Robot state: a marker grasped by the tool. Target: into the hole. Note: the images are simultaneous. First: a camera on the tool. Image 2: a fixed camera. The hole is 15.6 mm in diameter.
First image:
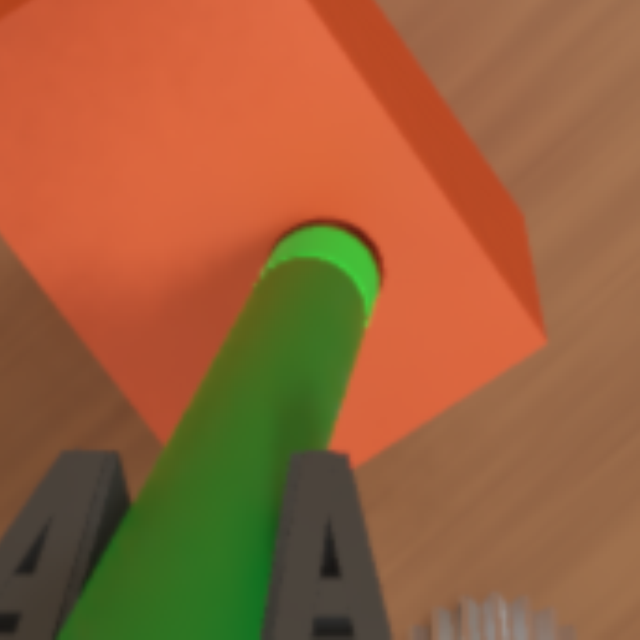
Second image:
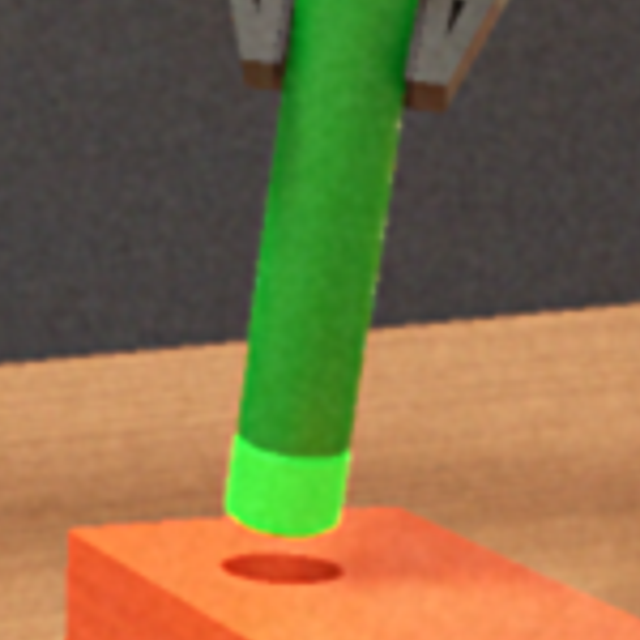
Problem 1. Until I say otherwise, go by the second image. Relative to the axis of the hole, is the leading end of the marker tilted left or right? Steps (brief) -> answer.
Leading end at [281, 519]
50 mm back along its center line: [336, 141]
If it were straight, that would be at [299, 126]
The difference has a component of 37.7 px right
At about 8.43 px/mm, that's 37.7 / 8.43 = 4.5 mm
Its tail end leans asin(4.5 / 50) = 5° that way, so its leading end points left
=> Left
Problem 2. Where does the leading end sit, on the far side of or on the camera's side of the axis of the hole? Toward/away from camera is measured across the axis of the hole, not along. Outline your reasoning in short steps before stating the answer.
The second image: leading end at [281, 519], hole at [282, 568]
The first image: leading end at [322, 281], hole at [324, 274]
Let g be the gap along the axis, d the offset away from the second image's camera, and s the offset to the right in the second image
s ≈ -0.4 mm
In the second image it looks 6.2 mm out along the axis: 0.97 g + 0.26 d = 6.2
In the first image it looks 0.9 mm out along the axis: 0.47 g + 0.87 d + 0.17 s = 0.9
Solving: g = 7.1 mm, d = -2.7 mm
=> Camera's side
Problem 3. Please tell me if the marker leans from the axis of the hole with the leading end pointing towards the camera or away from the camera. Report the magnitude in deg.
9° away
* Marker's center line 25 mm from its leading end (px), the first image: [285, 366]
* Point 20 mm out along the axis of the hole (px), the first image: [315, 360]
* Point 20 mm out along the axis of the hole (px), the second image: [288, 415]
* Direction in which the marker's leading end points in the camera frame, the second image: [-0.05, 0.93, 0.37]
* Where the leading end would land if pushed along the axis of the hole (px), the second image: [278, 573]
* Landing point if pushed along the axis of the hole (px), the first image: [325, 253]
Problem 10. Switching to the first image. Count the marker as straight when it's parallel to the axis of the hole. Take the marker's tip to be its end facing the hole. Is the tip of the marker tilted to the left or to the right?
The tip is tilted to the right.
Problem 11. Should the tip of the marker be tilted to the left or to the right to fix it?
The tip should be tilted to the left.
